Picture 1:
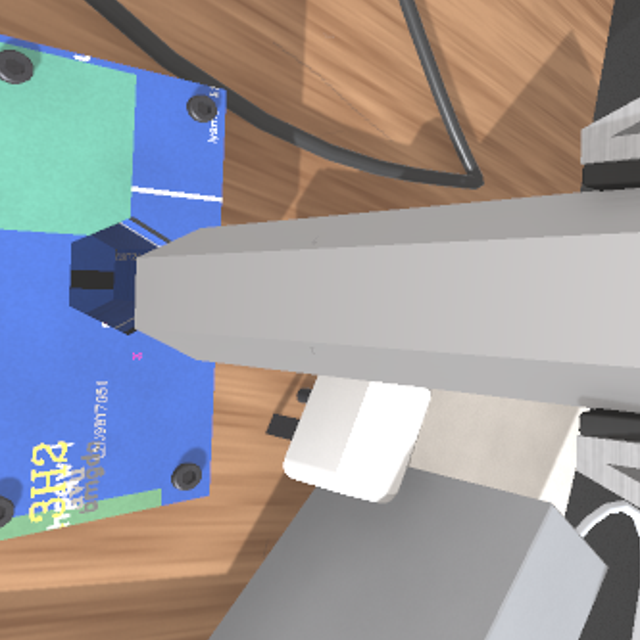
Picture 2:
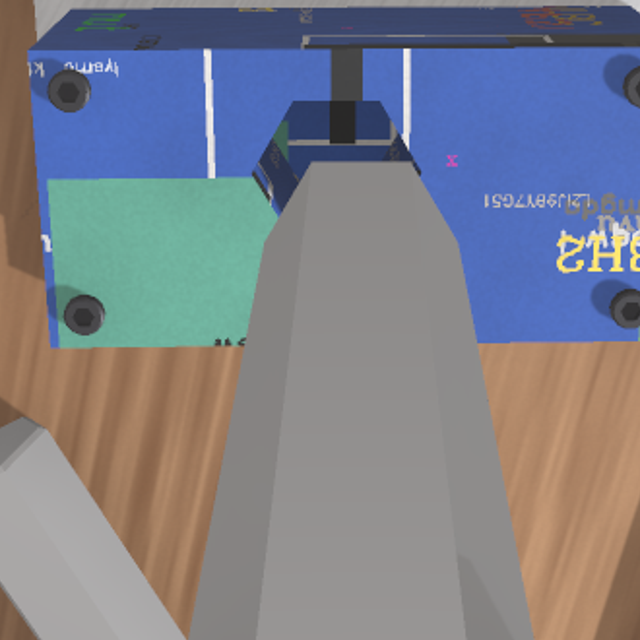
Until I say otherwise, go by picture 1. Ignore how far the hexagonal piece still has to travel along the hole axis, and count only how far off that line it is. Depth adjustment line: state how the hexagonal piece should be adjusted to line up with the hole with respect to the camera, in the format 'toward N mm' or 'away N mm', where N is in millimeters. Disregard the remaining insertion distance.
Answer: away 1 mm
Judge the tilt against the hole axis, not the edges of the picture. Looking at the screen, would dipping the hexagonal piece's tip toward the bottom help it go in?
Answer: No
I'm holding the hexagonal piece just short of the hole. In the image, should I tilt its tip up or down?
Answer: Up
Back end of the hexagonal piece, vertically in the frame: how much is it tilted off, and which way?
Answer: 2°, up
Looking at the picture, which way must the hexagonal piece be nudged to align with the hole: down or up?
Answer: Up
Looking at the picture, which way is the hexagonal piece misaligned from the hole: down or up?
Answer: Down
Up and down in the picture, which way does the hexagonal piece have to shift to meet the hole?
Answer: Up
